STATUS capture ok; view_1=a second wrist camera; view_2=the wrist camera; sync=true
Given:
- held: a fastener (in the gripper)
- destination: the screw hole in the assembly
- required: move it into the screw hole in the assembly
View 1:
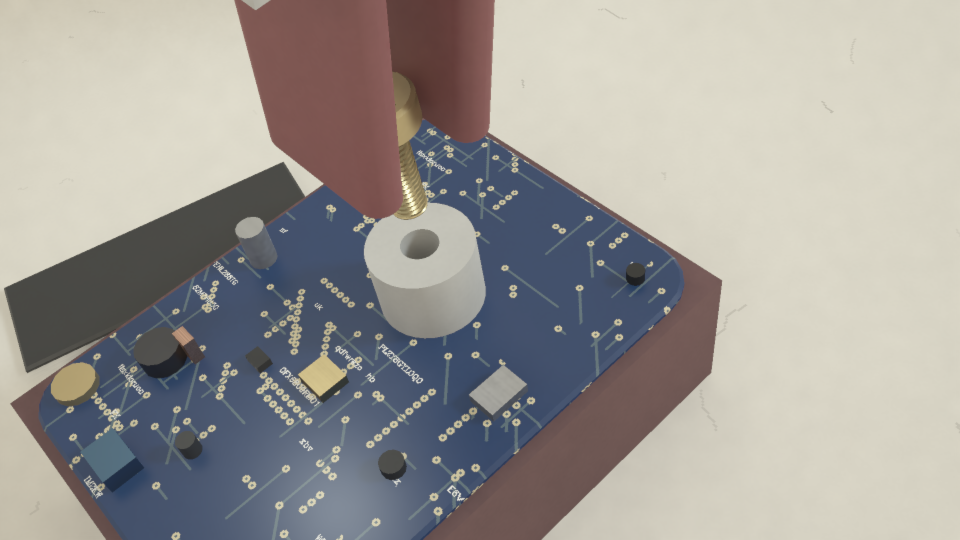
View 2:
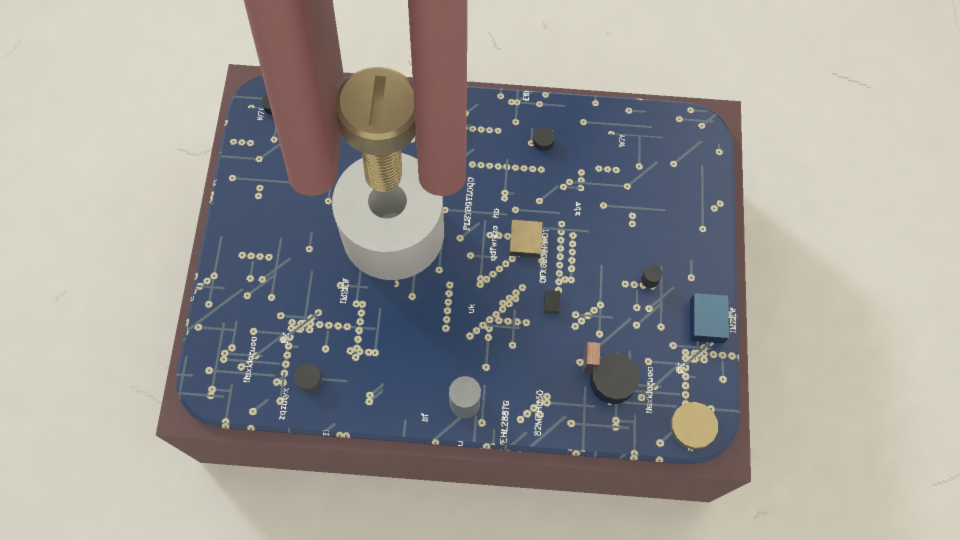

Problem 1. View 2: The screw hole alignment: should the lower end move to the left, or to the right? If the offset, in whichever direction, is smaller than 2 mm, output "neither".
neither

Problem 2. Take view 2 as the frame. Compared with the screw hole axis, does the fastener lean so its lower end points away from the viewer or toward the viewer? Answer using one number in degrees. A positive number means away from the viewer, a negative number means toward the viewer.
+1

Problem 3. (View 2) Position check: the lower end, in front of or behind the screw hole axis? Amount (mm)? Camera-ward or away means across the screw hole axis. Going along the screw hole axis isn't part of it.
behind, 0.1 mm

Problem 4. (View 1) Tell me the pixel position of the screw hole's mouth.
[419, 244]

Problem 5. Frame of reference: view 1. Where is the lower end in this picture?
[409, 206]

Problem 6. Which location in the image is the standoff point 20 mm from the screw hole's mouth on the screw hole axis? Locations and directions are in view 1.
[396, 154]

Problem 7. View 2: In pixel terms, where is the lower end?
[383, 175]

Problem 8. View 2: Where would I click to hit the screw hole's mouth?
[387, 200]

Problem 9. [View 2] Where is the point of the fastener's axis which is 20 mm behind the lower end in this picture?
[378, 111]

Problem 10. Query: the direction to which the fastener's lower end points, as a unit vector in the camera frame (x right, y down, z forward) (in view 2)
[-0.06, 0.35, 0.93]

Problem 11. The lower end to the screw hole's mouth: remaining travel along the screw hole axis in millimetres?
9.1 mm

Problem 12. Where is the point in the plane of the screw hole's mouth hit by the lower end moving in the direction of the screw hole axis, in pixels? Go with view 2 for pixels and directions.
[388, 200]

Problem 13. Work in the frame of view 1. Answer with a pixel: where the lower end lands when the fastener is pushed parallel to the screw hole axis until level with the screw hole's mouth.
[419, 244]

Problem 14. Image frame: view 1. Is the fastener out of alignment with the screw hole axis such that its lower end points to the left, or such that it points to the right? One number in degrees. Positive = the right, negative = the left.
+2
